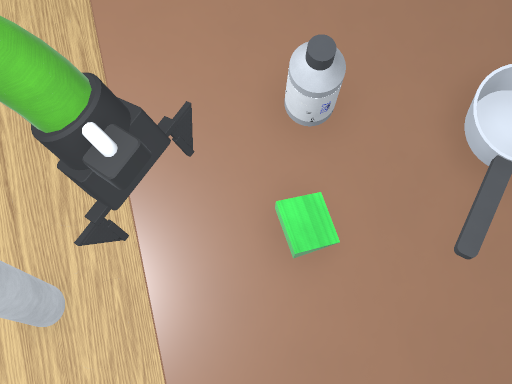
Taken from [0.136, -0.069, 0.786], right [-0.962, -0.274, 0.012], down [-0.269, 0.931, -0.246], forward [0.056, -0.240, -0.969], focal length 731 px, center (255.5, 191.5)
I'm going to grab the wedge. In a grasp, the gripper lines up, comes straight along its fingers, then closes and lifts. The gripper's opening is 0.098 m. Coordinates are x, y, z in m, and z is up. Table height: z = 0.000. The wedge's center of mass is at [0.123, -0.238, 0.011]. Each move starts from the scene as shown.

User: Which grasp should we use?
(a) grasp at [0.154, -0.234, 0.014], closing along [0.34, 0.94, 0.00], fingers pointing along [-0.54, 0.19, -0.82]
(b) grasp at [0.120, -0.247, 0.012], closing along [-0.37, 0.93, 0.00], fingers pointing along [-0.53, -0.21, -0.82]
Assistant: (b)
